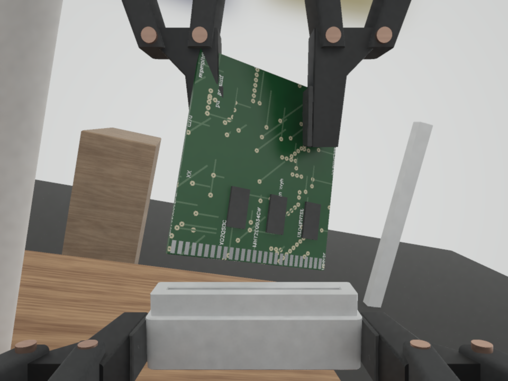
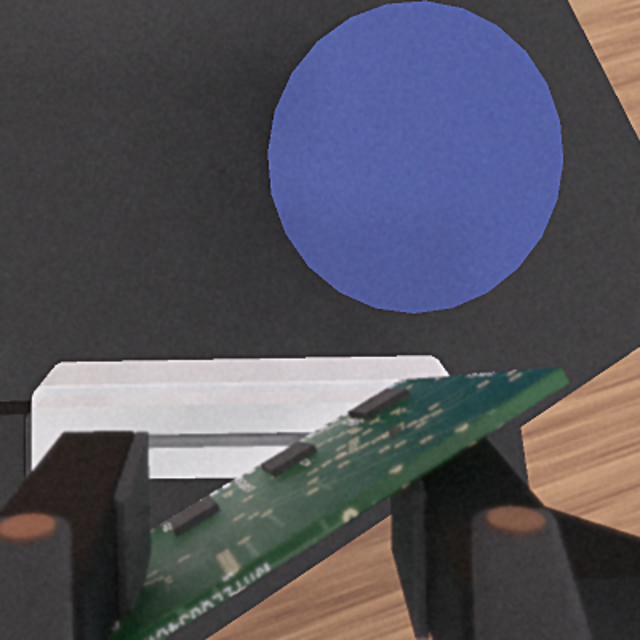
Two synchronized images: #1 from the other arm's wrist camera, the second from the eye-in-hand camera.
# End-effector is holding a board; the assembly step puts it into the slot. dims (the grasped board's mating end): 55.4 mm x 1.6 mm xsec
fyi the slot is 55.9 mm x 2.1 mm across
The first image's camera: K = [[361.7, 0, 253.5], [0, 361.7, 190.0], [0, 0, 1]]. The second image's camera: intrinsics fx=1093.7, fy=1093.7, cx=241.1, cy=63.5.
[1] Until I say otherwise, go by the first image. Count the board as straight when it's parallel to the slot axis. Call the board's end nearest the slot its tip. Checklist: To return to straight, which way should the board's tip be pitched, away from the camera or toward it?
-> The tip should be pitched 14° away from the camera.
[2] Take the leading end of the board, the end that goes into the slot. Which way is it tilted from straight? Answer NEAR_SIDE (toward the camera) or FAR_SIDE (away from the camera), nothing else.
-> NEAR_SIDE
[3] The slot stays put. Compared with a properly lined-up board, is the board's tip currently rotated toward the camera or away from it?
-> The tip is rotated 14° toward the camera.
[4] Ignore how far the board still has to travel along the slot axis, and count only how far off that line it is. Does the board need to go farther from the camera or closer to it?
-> Farther from the camera, by 3.1 mm.
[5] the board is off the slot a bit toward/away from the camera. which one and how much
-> toward, 3.1 mm
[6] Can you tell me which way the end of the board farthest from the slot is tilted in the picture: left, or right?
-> Right
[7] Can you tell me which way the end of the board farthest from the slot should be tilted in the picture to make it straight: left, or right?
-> Left
